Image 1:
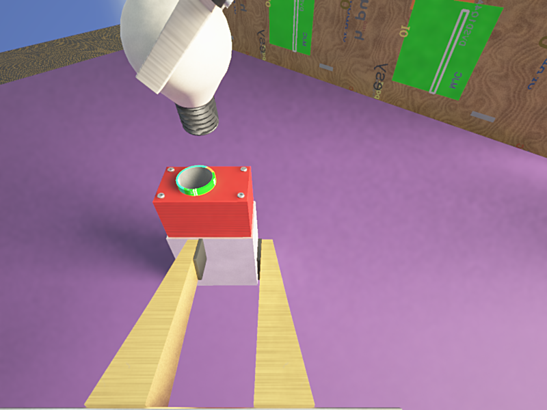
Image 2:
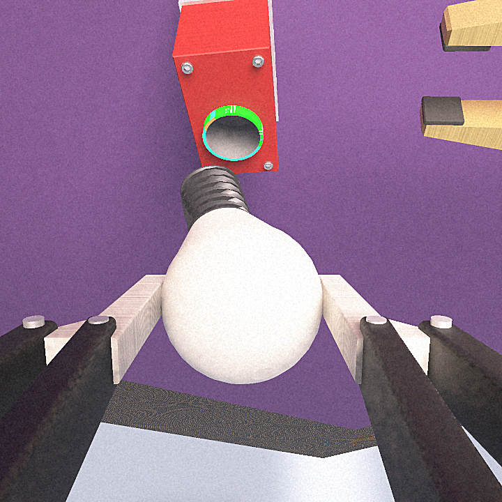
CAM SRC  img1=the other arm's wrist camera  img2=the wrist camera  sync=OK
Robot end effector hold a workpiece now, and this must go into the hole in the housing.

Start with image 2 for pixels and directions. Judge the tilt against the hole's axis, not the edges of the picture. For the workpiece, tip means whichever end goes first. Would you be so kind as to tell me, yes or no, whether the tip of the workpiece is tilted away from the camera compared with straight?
Yes

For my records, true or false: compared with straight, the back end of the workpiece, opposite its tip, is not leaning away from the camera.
True

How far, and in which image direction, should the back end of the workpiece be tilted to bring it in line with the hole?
14.2° to the left

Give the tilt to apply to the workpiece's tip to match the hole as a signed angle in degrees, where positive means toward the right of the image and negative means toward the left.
+14.2°

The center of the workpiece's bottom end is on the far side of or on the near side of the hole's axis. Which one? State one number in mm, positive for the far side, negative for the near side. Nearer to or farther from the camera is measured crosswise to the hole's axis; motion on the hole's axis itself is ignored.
-10

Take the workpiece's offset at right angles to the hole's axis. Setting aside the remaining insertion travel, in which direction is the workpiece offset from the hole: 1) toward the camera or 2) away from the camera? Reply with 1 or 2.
1
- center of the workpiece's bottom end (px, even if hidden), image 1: (201, 123)
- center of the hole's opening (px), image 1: (195, 177)
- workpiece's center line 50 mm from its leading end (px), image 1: (182, 57)
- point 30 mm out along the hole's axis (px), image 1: (187, 146)
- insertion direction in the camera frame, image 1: [0.01, 0.69, 0.73]
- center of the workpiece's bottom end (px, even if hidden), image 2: (209, 187)
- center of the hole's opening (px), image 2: (232, 138)
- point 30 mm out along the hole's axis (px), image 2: (231, 181)
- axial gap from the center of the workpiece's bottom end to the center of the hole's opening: 44 mm
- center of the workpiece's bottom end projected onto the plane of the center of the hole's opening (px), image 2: (214, 120)
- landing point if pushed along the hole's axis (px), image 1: (211, 171)

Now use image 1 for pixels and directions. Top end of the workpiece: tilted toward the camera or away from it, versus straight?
Toward

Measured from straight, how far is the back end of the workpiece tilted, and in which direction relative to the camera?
14.6°, toward the camera
